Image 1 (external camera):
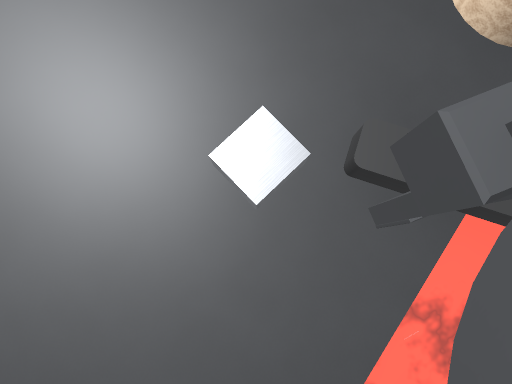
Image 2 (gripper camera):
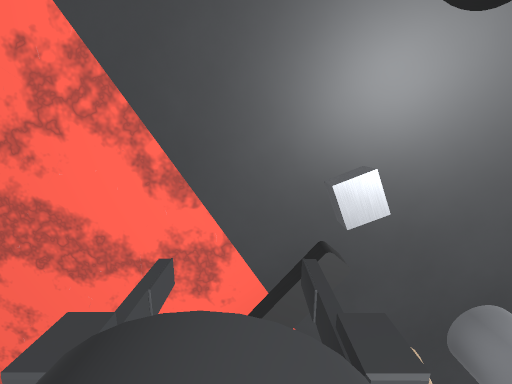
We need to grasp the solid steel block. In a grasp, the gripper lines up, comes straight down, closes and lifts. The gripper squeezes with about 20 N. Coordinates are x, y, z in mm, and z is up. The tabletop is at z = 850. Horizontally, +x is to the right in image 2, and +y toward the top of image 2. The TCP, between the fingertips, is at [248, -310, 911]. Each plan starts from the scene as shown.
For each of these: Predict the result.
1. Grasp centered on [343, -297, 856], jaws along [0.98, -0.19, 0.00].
It slips out as the fingers close.
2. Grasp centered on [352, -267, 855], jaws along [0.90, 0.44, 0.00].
A finger hits the solid steel block on the way in.
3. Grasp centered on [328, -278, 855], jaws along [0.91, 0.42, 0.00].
It's held firmly, and lifts cleanly.
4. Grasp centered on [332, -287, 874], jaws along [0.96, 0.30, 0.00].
The fingers miss it, and close on air.
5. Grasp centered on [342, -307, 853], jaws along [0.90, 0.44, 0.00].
A finger hits the hammer on the way in.
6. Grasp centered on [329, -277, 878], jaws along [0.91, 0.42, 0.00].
The fingers miss it, and close on air.
